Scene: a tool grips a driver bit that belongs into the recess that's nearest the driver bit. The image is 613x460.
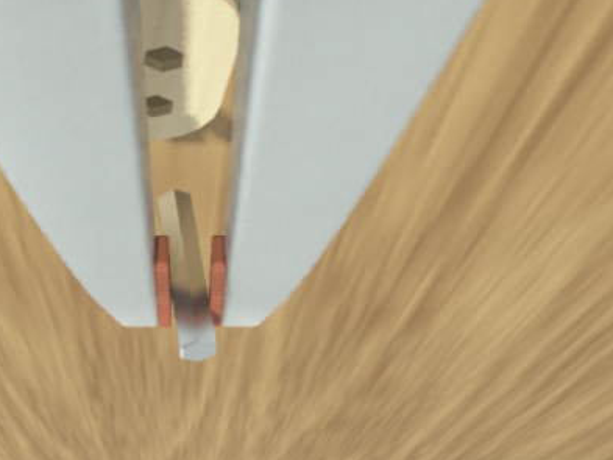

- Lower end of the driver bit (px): (174, 200)
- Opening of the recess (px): (154, 106)
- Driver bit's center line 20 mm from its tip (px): (189, 294)
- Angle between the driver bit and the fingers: 78 degrees
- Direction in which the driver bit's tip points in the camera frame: [-0.13, -0.84, 0.53]
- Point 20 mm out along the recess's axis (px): (154, 209)
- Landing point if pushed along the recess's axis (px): (173, 114)
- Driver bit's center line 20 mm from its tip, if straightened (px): (175, 309)

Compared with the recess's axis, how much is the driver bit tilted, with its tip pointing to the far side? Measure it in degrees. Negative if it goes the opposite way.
14

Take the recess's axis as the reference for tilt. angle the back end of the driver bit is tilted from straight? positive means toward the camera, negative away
+14°

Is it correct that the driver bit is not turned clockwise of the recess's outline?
Yes

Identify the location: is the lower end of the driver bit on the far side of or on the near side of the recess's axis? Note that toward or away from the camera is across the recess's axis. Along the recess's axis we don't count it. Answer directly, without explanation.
Far side

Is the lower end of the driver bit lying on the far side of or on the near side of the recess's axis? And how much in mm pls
2.5 mm to the far side

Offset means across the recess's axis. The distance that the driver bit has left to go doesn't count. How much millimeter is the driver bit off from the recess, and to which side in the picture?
3.3 mm to the right

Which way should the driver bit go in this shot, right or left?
It should go left.
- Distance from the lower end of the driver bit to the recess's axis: 4.1 mm
